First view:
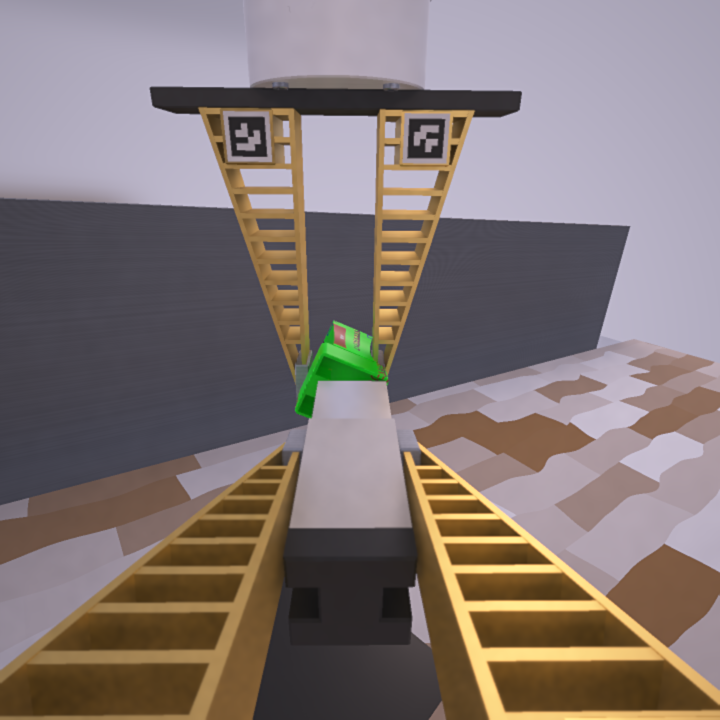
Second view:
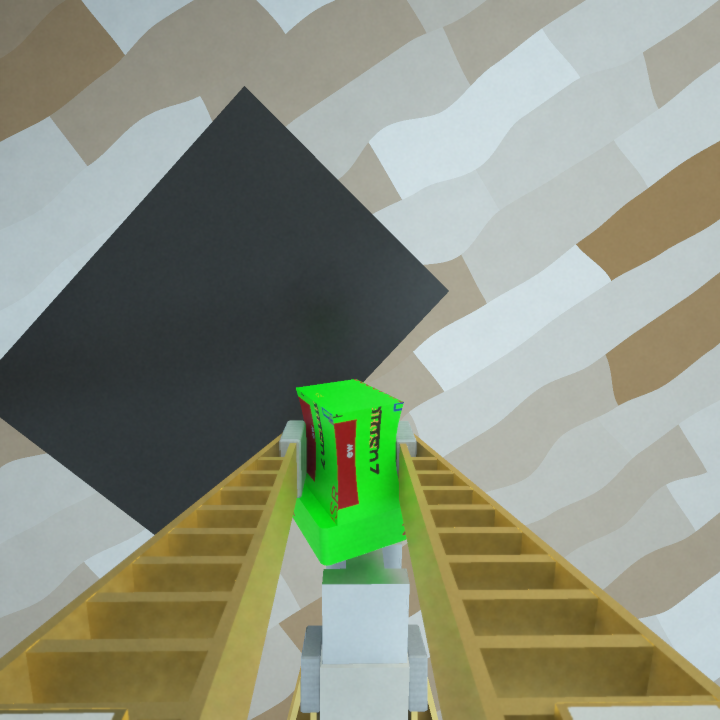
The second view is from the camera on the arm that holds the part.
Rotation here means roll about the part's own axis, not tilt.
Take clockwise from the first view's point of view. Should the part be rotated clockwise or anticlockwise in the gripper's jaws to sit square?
Anticlockwise
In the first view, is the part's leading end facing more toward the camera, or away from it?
Toward
